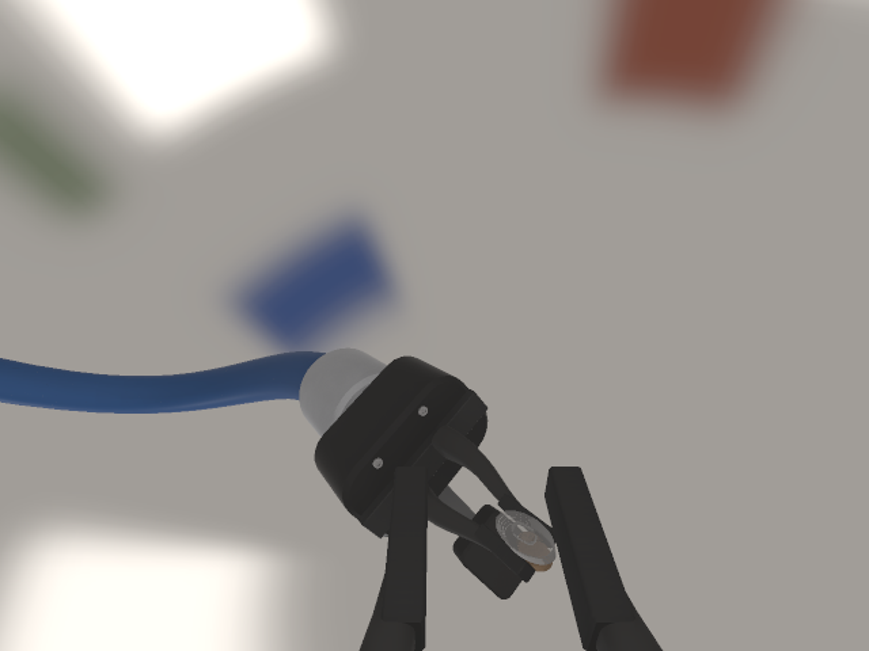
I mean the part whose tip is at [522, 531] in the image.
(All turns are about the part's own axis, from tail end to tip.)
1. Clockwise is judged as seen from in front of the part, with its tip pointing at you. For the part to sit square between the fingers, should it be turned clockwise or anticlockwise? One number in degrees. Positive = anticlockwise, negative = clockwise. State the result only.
-11
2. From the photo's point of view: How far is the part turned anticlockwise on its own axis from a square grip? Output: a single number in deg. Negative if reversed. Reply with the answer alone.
11
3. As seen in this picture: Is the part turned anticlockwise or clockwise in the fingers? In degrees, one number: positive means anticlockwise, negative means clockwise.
11
